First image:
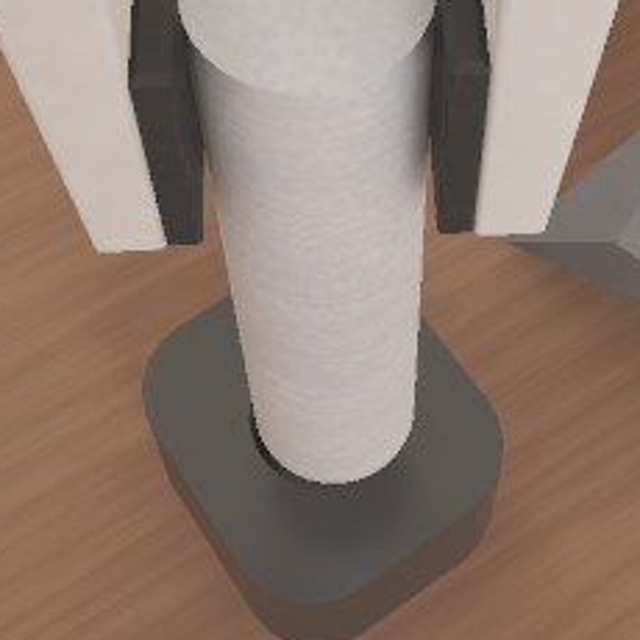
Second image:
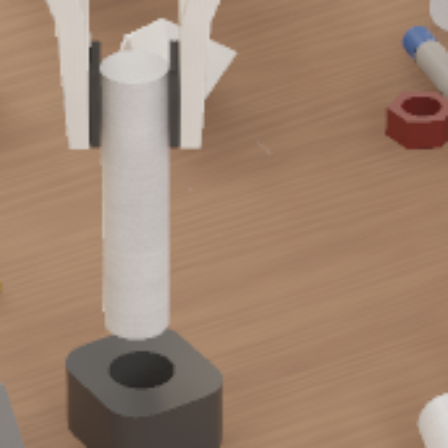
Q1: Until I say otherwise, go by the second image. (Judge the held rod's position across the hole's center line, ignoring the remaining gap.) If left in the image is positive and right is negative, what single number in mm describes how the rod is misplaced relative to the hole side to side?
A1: +1.0 mm

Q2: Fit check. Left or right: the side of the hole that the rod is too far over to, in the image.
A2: Left

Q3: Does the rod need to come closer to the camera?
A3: Yes.

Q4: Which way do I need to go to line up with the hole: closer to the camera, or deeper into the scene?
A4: Closer to the camera.
